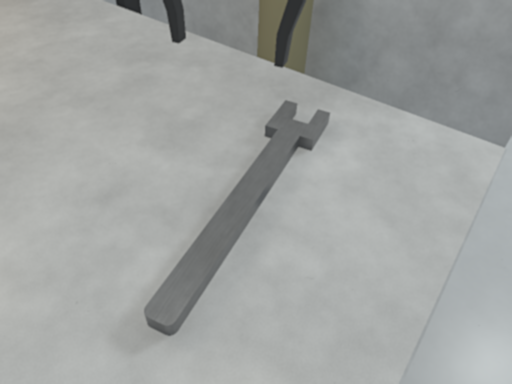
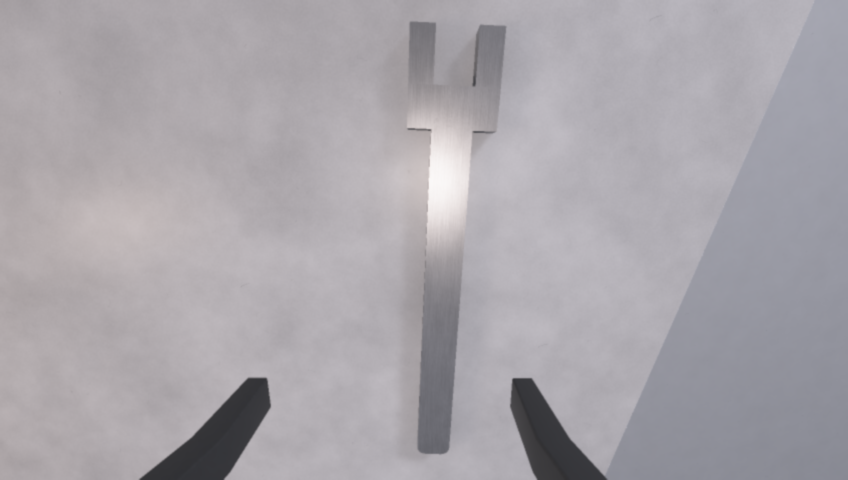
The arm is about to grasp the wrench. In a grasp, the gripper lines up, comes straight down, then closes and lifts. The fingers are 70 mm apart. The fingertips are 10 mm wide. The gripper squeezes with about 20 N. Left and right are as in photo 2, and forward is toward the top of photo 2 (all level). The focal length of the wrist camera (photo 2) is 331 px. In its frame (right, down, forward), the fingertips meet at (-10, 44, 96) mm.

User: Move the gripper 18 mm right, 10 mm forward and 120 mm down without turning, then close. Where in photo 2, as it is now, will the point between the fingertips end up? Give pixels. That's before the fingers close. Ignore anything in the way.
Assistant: (437, 248)

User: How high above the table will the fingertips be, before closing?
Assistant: 7 mm

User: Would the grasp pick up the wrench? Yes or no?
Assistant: Yes

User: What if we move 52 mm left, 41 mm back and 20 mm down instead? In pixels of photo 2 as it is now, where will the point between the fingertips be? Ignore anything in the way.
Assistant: (260, 448)

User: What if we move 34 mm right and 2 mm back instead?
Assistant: (508, 399)
